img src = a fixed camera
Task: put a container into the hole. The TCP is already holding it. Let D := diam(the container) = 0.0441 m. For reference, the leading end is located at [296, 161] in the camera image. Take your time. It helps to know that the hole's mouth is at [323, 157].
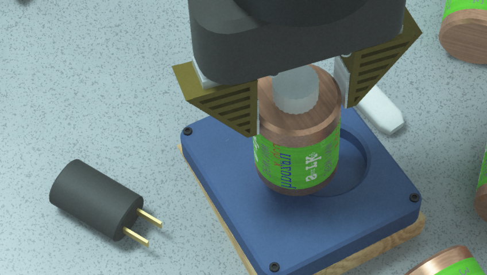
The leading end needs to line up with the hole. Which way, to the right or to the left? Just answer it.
right
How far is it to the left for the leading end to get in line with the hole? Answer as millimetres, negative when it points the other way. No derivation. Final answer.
-14
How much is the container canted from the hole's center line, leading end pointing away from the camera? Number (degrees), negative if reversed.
3
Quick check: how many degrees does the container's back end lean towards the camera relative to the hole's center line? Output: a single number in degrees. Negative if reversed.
3
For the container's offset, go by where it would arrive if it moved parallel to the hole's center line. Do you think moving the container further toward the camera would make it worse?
Yes
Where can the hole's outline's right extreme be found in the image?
[367, 159]
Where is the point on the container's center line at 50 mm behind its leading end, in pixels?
[295, 107]
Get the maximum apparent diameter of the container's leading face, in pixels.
76 px
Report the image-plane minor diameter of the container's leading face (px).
64 px
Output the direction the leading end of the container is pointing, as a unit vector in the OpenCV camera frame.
[0.05, 0.55, 0.83]
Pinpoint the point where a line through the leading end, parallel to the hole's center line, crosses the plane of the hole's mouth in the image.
[296, 172]
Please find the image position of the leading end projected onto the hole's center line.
[323, 146]
